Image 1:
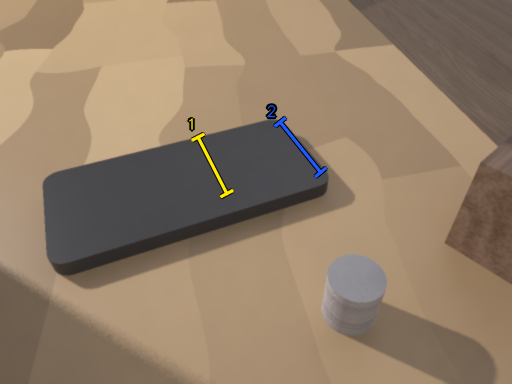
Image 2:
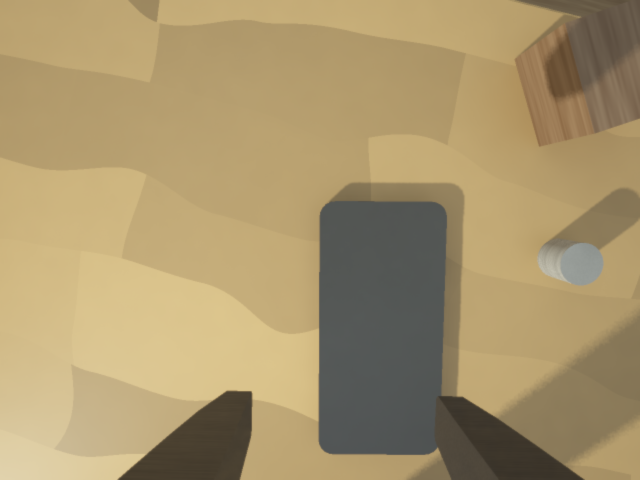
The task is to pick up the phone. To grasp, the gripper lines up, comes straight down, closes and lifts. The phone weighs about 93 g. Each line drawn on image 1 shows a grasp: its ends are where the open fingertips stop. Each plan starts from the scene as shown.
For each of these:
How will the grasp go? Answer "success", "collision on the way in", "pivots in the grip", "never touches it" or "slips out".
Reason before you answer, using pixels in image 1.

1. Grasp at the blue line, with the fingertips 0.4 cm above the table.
Open fingertips: (280, 122) and (320, 172)
Way in: a finger hits the phone at (325, 170).
Answer: collision on the way in

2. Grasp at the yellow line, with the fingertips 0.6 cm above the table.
Open fingertips: (198, 137) and (226, 193)
Way in: a finger hits the phone at (236, 186).
Answer: collision on the way in
